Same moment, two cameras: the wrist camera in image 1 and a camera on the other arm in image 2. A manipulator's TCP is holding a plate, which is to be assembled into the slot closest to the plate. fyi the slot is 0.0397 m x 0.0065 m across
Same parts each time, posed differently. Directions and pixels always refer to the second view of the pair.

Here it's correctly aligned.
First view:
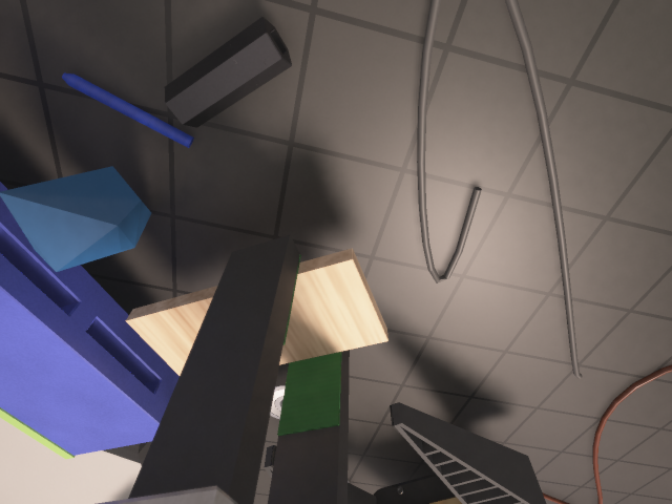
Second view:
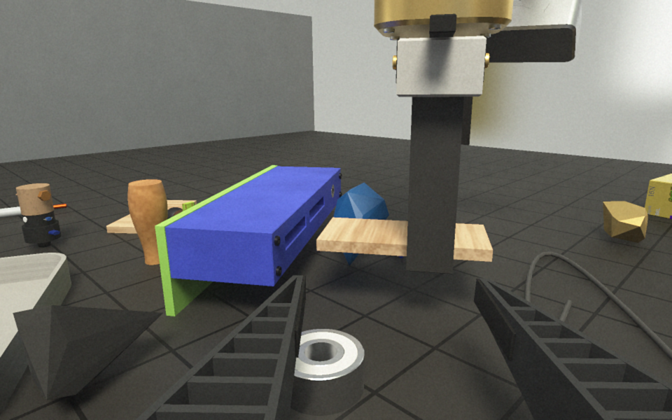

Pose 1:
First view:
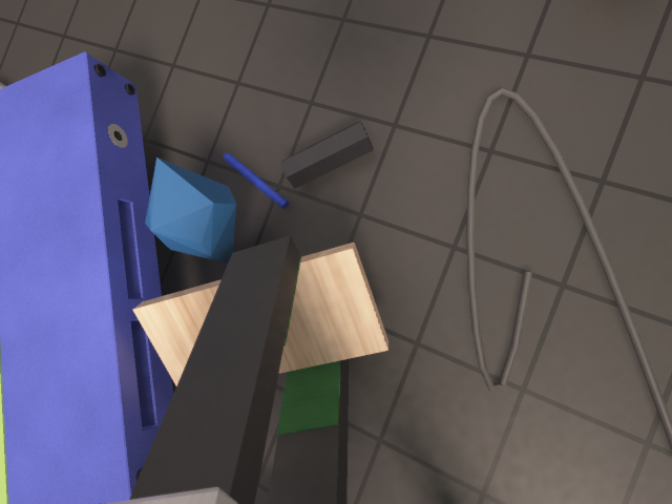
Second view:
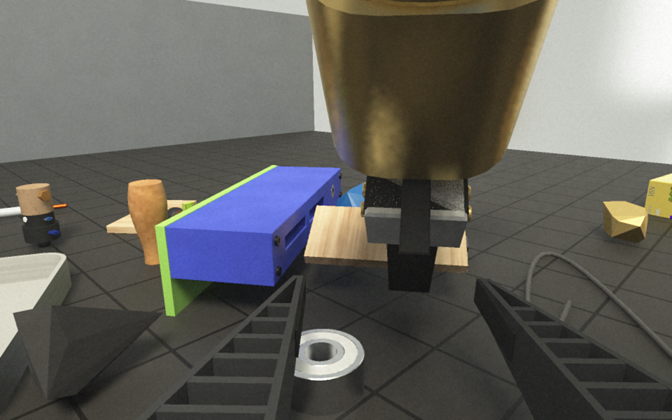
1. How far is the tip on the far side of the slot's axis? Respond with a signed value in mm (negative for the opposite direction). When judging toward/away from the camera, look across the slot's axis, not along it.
+8.0

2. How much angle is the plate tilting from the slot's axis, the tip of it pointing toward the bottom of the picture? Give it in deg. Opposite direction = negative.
0

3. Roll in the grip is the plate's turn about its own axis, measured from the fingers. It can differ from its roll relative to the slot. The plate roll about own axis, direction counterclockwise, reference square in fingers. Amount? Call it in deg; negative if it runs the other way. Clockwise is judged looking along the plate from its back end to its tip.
-16

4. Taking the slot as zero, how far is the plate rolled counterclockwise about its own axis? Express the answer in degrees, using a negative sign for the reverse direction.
+28

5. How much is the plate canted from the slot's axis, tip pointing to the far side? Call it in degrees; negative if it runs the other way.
-2
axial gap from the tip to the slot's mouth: 6.3 mm

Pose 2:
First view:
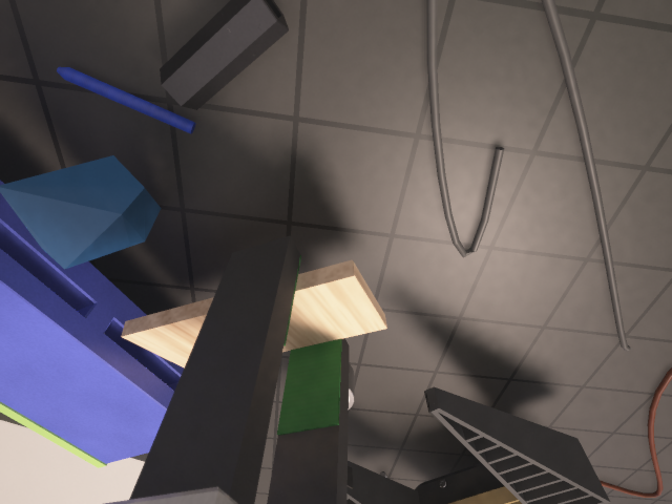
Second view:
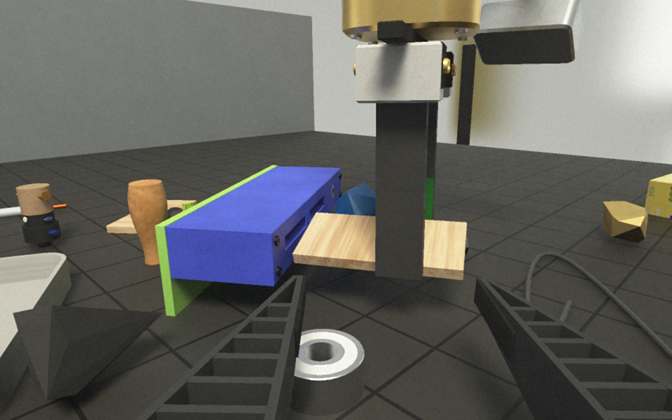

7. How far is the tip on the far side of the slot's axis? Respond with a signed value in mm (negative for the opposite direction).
+0.9

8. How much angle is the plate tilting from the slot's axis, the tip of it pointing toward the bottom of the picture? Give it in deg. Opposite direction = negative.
-1

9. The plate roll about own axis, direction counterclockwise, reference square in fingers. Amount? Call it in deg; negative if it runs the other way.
+17

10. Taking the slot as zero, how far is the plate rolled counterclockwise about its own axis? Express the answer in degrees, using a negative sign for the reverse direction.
+17

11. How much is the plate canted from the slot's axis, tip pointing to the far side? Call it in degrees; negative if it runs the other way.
+6
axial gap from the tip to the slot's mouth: 5.1 mm

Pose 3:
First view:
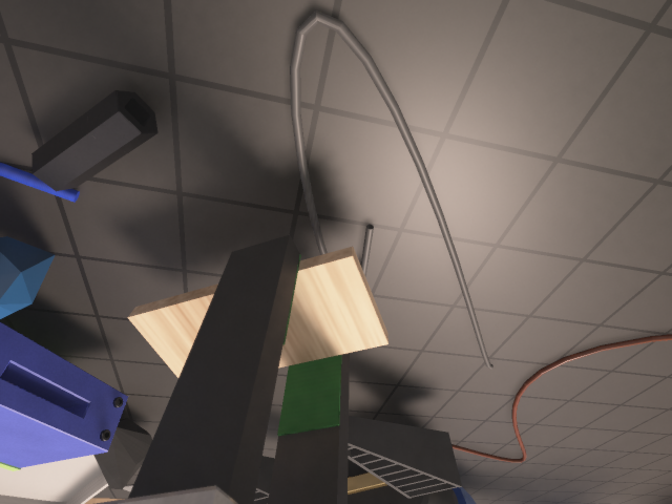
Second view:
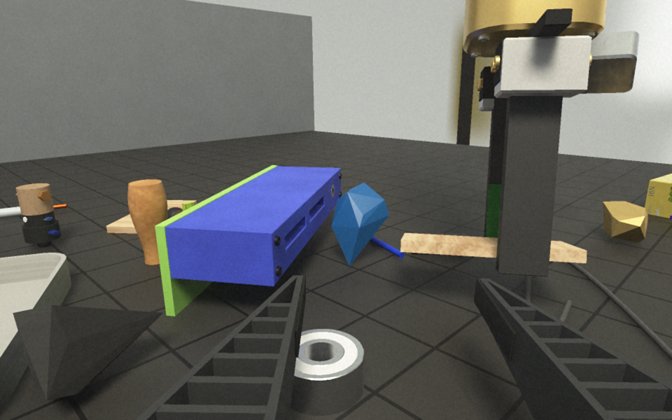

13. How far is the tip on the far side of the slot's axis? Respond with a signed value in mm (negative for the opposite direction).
+5.3

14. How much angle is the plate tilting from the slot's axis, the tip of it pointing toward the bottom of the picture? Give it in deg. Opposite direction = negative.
0

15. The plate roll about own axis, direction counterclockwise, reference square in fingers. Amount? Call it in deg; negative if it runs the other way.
-5

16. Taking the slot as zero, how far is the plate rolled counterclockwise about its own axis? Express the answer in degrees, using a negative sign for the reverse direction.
-13

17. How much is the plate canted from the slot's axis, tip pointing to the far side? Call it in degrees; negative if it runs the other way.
0
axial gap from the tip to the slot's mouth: 57.9 mm

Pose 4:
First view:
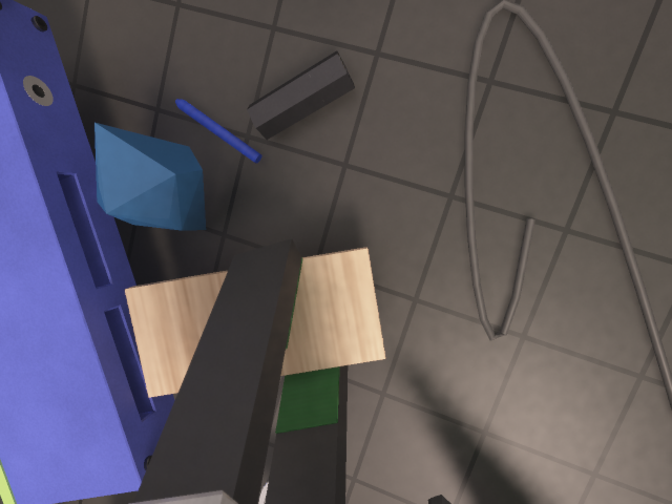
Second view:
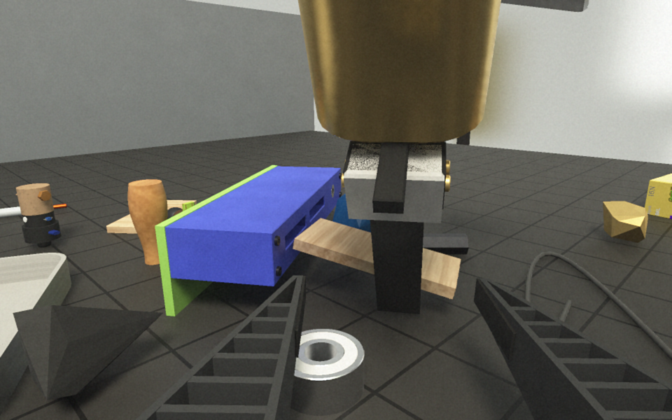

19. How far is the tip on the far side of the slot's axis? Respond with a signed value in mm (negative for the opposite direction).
+6.5

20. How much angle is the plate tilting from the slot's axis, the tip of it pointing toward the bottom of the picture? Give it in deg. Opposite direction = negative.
-13

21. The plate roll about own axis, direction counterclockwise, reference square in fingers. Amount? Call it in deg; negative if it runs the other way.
-29

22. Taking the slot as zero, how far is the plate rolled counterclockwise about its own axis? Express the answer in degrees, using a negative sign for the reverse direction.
+1

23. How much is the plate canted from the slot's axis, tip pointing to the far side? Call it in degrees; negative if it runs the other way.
+3
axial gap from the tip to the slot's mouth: 4.5 mm
